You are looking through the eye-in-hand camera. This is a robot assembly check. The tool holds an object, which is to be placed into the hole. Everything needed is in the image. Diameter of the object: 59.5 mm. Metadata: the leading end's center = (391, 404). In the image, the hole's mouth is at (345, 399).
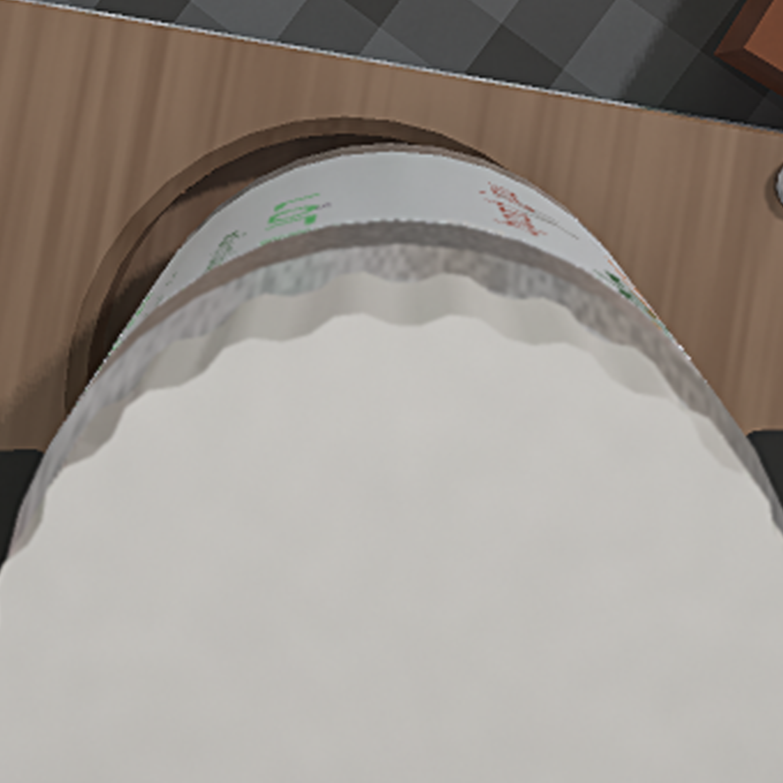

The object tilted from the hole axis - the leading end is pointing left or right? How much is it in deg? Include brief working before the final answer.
Leading end at (391, 404)
50 mm back along its center line: (398, 601)
If it were straight, that would be at (403, 542)
The difference has a component of 5.4 px left
At about 12.73 px/mm, that's 5.4 / 12.73 = 0.4 mm
Its back end leans asin(0.4 / 50) = 0° that way
Final answer: 0°
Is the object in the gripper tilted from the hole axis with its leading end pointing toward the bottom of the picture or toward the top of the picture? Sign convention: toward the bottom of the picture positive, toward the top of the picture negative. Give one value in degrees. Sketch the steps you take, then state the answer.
Leading end at (391, 404)
50 mm back along its center line: (398, 601)
If it were straight, that would be at (403, 542)
The difference has a component of 59.9 px toward the bottom of the picture
At about 13.06 px/mm, that's 59.9 / 13.06 = 4.6 mm
Its back end leans asin(4.6 / 50) = 5° that way, so its leading end points toward the top of the picture
Final answer: -5
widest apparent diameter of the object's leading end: 493 px
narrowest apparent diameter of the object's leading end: 484 px
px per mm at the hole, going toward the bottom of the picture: 8.9
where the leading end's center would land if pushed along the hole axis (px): (391, 397)
